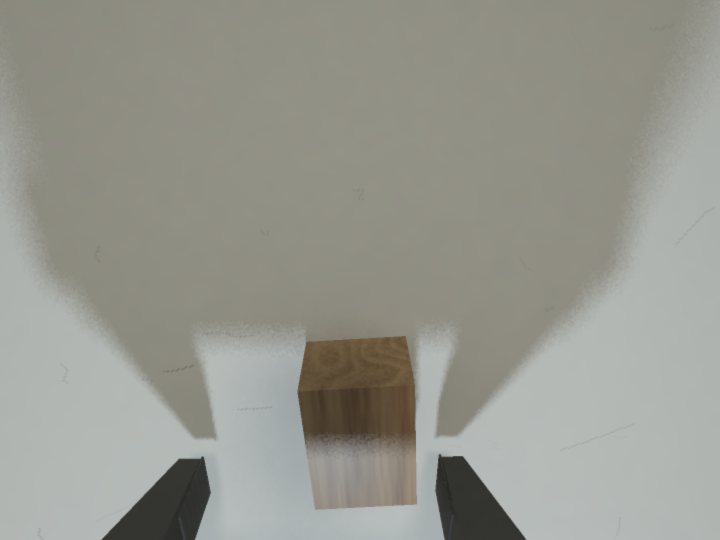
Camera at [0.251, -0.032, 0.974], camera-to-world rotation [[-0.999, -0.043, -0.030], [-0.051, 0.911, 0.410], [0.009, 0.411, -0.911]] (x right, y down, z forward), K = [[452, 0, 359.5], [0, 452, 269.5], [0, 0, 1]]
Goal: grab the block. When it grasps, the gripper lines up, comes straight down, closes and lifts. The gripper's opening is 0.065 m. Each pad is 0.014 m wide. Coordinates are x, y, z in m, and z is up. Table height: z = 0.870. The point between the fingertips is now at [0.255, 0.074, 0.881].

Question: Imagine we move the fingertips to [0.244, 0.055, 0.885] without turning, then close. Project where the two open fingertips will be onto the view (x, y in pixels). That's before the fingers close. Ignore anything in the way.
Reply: [241, 435] and [490, 433]

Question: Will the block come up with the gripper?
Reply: Yes.

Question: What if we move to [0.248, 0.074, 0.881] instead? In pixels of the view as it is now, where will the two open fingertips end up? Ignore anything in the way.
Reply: [233, 475] and [461, 473]

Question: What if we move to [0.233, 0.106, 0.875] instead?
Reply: [289, 532] and [488, 530]

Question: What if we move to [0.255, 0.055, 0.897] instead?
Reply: [180, 472] and [457, 469]
